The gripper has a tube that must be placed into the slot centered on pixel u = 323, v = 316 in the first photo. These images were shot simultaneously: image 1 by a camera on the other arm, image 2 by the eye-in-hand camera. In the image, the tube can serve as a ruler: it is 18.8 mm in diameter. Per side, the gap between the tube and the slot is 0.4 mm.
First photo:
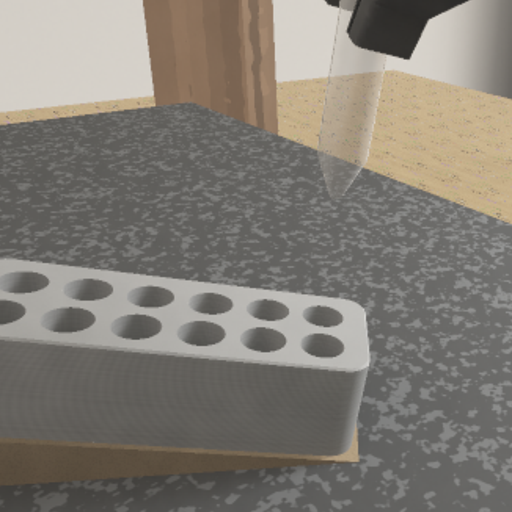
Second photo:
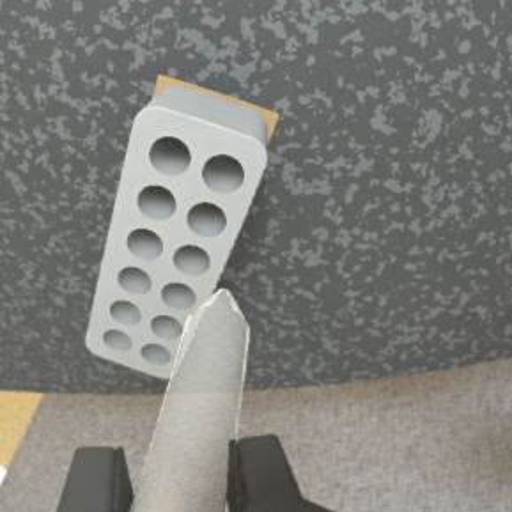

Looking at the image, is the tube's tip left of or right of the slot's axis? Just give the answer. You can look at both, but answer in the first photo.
Left
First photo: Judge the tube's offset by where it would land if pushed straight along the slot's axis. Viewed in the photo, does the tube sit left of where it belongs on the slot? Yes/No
Yes
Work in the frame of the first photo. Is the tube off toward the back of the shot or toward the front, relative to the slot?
Toward the front
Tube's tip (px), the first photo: (335, 196)
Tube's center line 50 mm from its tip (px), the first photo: (357, 66)
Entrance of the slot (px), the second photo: (169, 156)
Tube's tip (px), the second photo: (223, 294)
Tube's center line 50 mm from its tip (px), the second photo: (197, 424)
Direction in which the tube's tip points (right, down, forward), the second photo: [0.25, -0.54, 0.81]
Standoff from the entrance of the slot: 74.9 mm
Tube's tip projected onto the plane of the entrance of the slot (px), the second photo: (240, 194)
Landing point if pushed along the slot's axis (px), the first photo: (307, 357)
